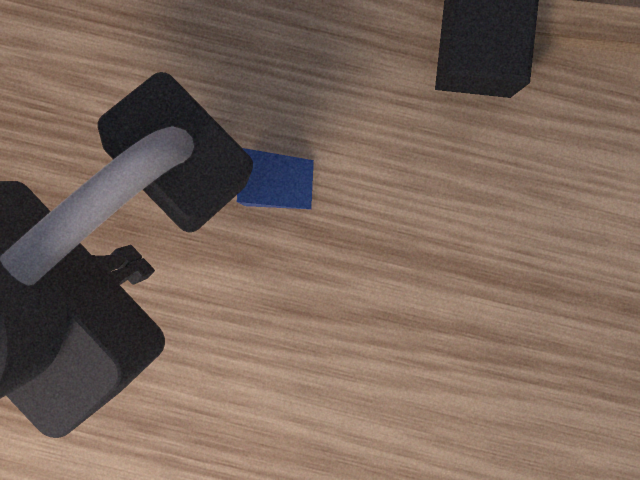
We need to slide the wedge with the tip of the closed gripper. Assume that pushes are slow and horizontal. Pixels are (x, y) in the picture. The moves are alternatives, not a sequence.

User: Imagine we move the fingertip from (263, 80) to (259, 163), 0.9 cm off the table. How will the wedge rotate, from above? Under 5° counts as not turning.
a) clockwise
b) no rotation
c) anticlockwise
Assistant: c

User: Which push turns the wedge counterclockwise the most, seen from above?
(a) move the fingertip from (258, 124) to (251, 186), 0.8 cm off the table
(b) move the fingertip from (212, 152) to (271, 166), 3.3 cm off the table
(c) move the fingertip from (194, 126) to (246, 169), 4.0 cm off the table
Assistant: (a)

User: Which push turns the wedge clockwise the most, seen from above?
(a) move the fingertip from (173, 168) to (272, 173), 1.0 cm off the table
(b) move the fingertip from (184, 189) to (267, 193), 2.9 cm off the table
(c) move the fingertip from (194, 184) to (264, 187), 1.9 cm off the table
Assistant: (a)
